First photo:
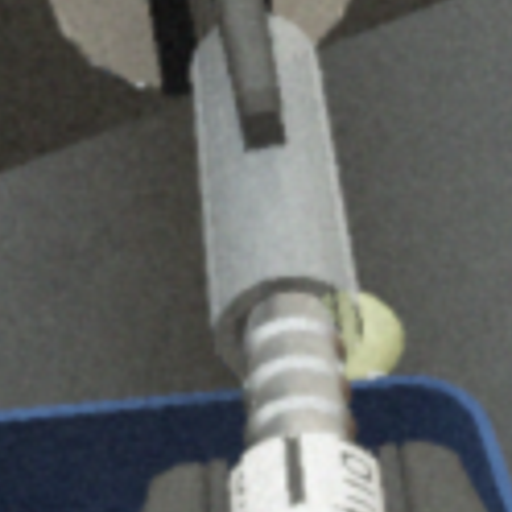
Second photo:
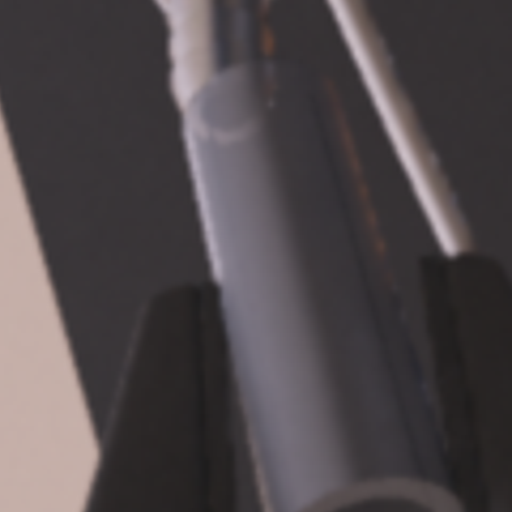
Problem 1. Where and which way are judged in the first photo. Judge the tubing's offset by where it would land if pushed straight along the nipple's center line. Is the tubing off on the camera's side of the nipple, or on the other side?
the other side
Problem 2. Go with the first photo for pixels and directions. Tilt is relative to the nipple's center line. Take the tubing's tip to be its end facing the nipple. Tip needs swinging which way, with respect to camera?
Away from the camera.
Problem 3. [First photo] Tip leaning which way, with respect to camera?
Toward the camera.
